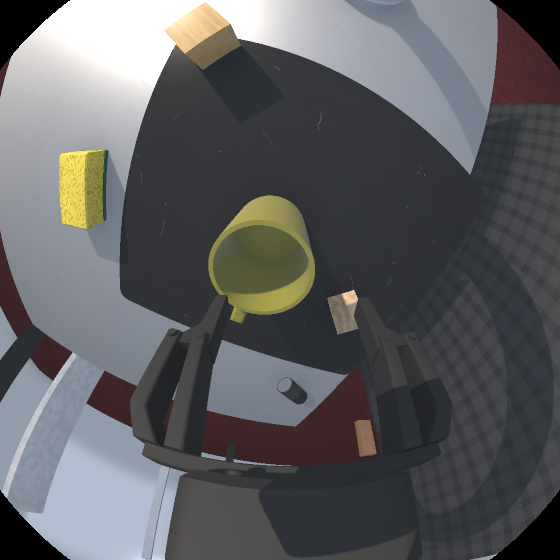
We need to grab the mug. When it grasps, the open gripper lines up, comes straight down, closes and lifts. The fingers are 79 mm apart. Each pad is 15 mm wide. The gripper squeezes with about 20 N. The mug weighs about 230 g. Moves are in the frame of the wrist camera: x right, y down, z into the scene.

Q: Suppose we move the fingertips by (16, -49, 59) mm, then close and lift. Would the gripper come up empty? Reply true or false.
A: false

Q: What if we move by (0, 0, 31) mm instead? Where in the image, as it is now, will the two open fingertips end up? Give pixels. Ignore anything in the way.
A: (238, 300) and (342, 302)

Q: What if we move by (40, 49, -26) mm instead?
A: (295, 399) and (420, 387)

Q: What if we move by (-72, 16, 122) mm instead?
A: (196, 305) and (259, 308)

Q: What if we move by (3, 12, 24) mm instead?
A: (241, 317) and (348, 319)

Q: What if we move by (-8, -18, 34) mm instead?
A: (229, 276) and (331, 278)

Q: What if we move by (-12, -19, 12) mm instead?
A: (215, 274) and (333, 276)

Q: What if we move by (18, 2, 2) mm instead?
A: (257, 308) and (379, 309)

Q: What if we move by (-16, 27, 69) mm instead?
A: (230, 324) and (313, 327)
